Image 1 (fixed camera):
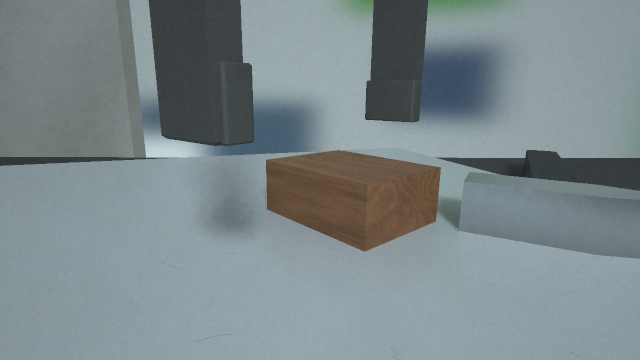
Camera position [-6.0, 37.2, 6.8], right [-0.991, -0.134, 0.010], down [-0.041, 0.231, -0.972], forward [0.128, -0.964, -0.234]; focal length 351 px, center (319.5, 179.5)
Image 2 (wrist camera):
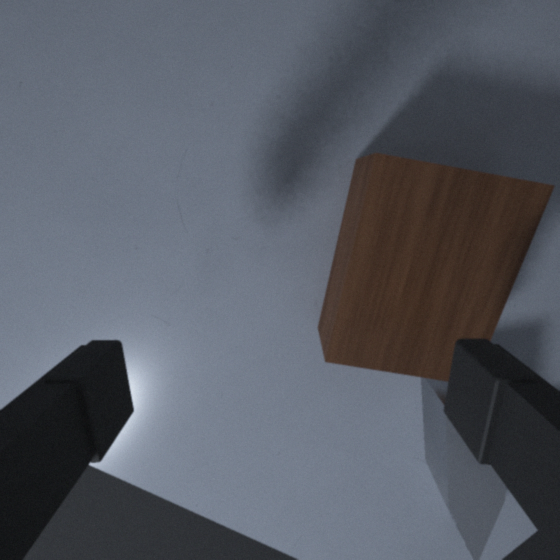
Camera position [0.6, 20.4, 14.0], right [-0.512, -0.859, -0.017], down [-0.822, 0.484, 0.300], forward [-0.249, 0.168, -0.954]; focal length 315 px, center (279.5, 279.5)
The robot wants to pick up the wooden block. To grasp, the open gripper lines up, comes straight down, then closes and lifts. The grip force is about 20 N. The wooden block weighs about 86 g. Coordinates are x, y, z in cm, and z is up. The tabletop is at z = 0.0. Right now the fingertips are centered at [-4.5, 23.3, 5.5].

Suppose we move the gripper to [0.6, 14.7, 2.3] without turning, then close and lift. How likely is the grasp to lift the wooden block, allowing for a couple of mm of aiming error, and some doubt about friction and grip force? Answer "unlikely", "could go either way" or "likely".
unlikely

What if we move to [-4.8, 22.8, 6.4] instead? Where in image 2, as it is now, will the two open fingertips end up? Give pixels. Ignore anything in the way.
[137, 394] and [487, 395]
